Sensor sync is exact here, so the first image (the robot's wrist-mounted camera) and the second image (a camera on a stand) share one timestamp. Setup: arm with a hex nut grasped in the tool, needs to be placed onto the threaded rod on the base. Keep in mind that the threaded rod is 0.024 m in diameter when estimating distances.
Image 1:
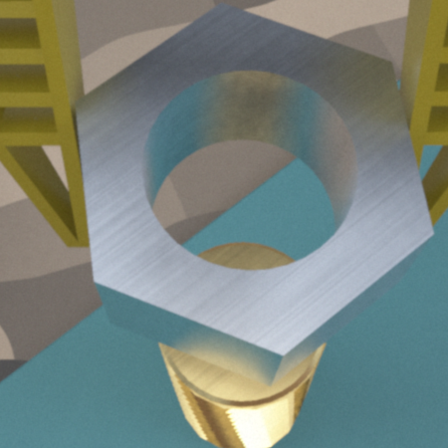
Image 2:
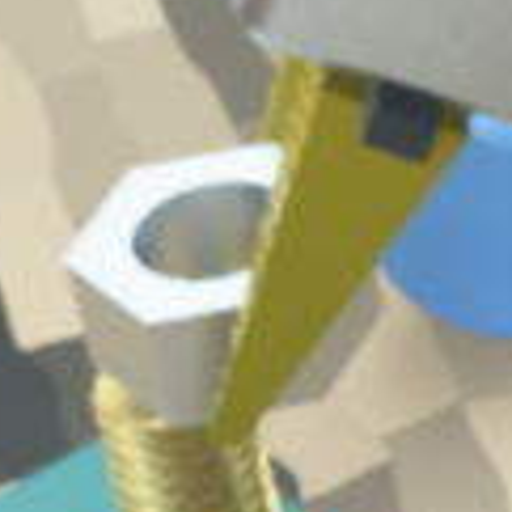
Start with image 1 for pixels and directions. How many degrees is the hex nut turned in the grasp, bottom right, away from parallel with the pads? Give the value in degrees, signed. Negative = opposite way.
-2
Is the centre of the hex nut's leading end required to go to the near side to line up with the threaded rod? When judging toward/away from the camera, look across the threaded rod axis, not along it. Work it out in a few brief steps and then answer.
Image 1: bottom at (243, 223), threaded rod at (242, 320)
Image 2: bottom at (239, 338), threaded rod at (168, 377)
Let g be the gap along the axis, d the offset away from image 1's camera, and s the offset to the right in image 1
s ≈ 0.1 mm
In image 1 it looks 13.0 mm out along the axis: 0.23 g + 0.97 d = 13.0
In image 2 it looks 3.3 mm out along the axis: 0.82 g - 0.13 d - 0.56 s = 3.3
Solving: g = 6.0 mm, d = 12.0 mm
Answer: Yes
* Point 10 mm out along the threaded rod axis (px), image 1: (242, 302)
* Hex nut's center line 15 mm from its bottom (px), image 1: (248, 183)
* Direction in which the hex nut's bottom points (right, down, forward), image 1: [-0.02, 0.36, 0.93]
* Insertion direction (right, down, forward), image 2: [0.09, 0.79, 0.61]
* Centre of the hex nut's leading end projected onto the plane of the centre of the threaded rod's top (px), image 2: (246, 370)
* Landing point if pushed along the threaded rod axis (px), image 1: (243, 237)
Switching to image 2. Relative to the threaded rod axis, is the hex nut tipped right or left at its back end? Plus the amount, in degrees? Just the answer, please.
1 degree left
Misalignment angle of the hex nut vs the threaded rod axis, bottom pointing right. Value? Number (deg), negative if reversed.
1
